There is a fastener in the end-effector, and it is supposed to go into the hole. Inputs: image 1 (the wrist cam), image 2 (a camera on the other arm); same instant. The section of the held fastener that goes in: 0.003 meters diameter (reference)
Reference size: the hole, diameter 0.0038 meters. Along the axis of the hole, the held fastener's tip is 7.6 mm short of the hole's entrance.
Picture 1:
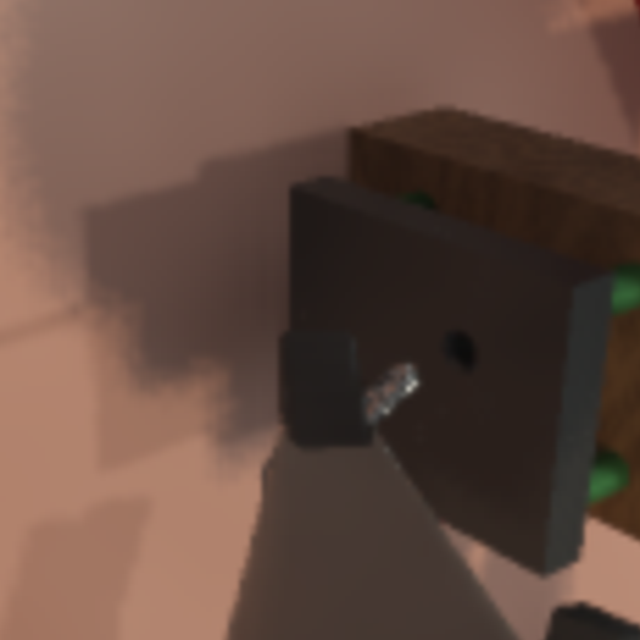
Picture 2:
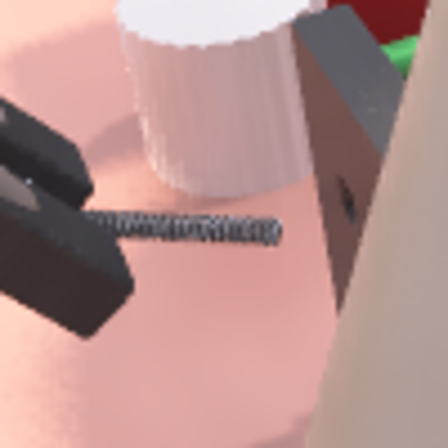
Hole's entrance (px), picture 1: (459, 352)
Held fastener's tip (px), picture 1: (405, 375)
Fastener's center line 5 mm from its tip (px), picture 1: (387, 393)
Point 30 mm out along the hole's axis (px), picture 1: (243, 429)
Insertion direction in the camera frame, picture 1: [0.80, -0.31, 0.52]
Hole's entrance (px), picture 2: (347, 200)
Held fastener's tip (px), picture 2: (277, 232)
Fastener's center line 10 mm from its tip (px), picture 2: (181, 228)
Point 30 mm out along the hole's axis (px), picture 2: (52, 295)
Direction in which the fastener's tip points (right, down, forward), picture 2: [0.89, 0.08, 0.45]
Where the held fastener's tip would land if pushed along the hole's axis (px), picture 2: (350, 209)
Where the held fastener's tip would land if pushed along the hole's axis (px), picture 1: (456, 357)
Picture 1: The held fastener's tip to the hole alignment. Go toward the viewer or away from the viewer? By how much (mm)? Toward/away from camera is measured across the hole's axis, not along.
0.8 mm toward
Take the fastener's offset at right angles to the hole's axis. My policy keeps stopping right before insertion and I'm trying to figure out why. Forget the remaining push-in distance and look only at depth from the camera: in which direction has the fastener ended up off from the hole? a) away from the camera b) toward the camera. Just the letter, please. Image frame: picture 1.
a
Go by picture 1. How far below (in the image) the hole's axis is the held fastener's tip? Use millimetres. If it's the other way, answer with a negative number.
+0.4
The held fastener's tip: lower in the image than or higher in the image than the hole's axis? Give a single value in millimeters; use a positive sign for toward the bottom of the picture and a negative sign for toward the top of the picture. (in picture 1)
+0.4
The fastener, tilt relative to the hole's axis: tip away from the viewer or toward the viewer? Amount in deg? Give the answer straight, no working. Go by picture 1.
21° away
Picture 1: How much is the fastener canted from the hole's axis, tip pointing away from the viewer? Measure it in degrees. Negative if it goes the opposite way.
+21
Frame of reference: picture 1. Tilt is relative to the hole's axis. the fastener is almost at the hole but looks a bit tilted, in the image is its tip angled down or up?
its tip is angled up.
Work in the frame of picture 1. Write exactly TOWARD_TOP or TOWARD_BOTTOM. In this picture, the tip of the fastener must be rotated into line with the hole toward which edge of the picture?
TOWARD_BOTTOM
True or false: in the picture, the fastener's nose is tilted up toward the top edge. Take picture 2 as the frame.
False
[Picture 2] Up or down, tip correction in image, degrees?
Up 19°
